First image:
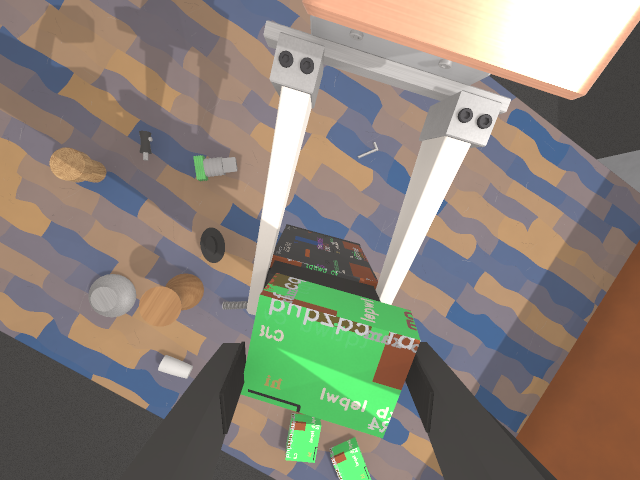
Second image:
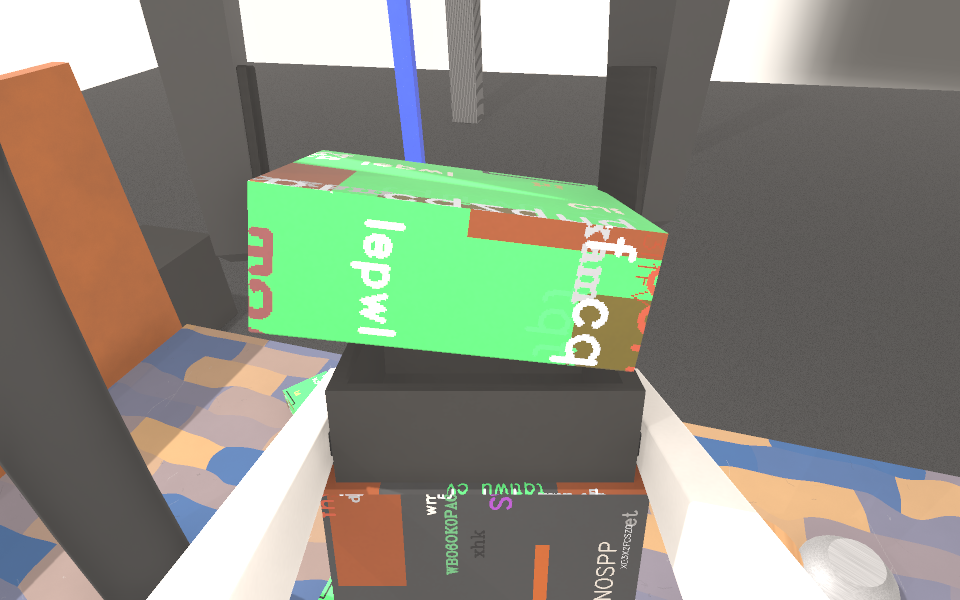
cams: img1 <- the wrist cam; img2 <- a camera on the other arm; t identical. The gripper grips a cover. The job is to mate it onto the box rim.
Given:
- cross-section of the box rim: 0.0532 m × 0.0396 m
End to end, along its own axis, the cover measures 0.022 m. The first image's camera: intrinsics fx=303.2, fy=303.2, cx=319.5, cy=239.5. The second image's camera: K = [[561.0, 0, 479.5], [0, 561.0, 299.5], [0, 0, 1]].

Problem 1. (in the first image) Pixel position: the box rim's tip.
(314, 325)

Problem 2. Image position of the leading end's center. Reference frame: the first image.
(329, 336)

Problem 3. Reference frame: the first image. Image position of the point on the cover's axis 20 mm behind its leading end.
(324, 364)

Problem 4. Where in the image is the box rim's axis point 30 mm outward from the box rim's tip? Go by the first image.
(313, 366)

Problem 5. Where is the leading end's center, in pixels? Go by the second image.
(448, 302)

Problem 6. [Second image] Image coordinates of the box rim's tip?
(484, 337)

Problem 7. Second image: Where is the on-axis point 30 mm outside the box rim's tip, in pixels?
(484, 186)

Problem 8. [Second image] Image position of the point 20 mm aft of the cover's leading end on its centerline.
(461, 197)

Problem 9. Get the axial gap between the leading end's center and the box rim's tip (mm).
8 mm

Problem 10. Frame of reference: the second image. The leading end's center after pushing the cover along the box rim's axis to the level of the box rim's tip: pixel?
(449, 341)

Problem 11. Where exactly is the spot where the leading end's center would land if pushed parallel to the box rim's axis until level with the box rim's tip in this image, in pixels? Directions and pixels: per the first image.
(329, 326)

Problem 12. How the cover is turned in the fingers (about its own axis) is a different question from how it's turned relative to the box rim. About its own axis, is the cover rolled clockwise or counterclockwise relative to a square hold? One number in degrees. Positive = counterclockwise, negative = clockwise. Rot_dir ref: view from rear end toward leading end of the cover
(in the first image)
-14

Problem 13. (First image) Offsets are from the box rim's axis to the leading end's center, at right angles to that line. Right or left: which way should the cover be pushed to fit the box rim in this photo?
It should be pushed to the left.

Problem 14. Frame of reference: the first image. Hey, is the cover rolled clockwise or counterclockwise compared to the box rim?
Counterclockwise

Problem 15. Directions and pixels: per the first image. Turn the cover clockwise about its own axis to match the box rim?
Yes

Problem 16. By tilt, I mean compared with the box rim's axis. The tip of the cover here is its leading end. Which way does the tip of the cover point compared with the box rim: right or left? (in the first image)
Right
